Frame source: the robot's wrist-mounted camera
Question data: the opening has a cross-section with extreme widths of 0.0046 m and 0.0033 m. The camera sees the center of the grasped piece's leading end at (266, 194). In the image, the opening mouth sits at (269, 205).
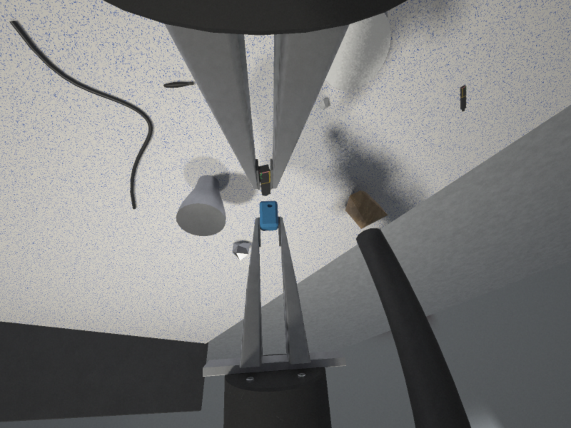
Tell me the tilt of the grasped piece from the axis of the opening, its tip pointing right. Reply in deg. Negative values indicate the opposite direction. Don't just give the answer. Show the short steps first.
Tip at (266, 194)
30 mm back along its center line: (264, 179)
If it were straight, that would be at (265, 175)
The difference has a component of 0.5 px left
At about 1.54 px/mm, that's 0.5 / 1.54 = 0.3 mm
Its back end leans asin(0.3 / 30) = 1° that way, so its tip points right
Final answer: 1

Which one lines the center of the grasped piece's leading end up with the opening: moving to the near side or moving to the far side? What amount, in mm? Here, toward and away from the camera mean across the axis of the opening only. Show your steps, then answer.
Tip at (266, 194), opening at (269, 205)
Gap along the axis ≈ 28.2 mm
Pushed straight in, it lands at (266, 206)
Its miss has a component of 1.1 px to the near side
Scale that way ≈ 1.04 px/mm
Offset = 1.1 / 1.04 = 1.1 mm
Final answer: 1.1 mm to the far side

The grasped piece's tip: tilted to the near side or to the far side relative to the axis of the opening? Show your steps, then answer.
If it were straight, the grasped piece would be seen about 23° from end-on
It's seen about 19° from end-on
Its back end leans 23 - 19 = 4° to the near side, so its tip points to the far side
Final answer: far side
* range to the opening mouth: 20.0 cm
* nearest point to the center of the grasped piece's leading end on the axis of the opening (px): (270, 192)
